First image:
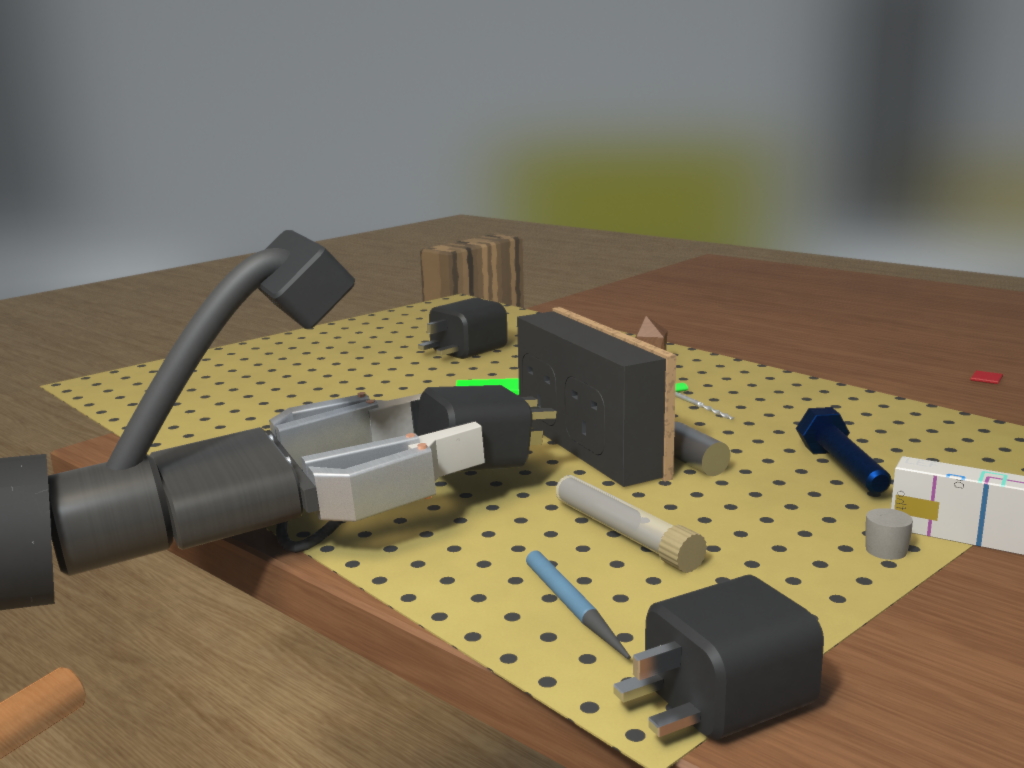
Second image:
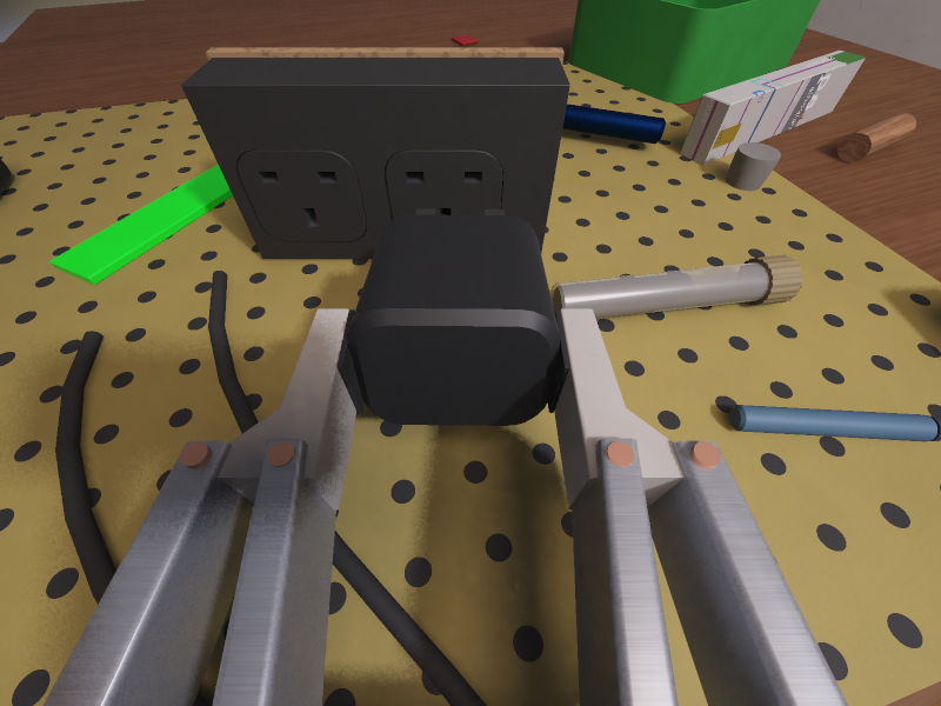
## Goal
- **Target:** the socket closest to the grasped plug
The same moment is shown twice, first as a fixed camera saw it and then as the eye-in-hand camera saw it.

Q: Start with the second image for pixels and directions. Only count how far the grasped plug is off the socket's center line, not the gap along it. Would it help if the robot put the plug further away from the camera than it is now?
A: Yes
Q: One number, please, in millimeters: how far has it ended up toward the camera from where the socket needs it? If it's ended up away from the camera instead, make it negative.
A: +3.2 mm
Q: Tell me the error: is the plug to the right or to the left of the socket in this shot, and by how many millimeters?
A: To the right, 6.2 millimeters
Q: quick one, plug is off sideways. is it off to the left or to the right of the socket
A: to the right
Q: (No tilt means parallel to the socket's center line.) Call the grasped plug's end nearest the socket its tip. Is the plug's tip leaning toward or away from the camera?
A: It's leaning away from the camera.
